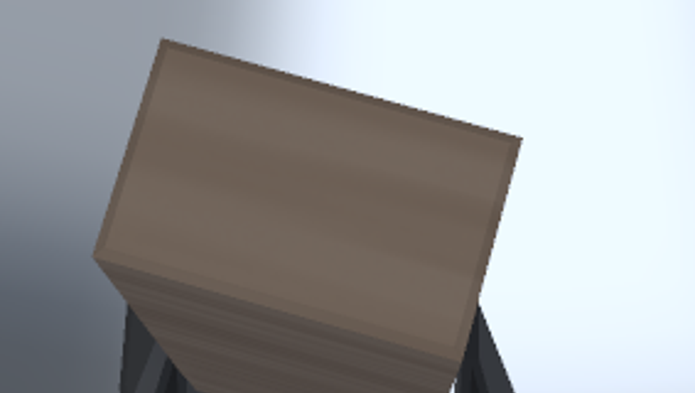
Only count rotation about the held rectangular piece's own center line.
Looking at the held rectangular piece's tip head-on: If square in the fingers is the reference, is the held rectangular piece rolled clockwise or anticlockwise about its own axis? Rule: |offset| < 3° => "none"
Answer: Clockwise
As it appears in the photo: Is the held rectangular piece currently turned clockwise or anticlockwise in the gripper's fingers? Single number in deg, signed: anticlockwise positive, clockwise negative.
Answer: -13.8
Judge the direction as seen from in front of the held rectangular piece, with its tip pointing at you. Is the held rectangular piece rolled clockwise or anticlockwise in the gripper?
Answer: Clockwise
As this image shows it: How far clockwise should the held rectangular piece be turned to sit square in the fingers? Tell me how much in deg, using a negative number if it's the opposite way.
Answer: -13.8
